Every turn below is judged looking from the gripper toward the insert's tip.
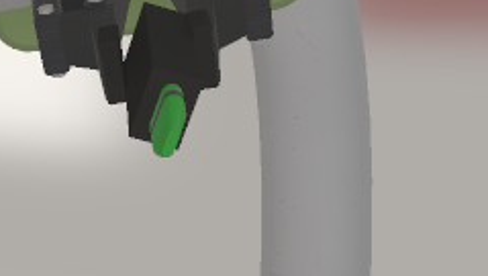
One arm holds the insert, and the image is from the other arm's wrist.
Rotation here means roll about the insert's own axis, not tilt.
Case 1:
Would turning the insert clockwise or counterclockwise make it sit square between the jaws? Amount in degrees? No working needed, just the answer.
27° clockwise
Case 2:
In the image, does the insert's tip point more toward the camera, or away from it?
Toward
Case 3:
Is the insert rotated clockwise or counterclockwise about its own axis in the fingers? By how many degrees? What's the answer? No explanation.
27° counterclockwise
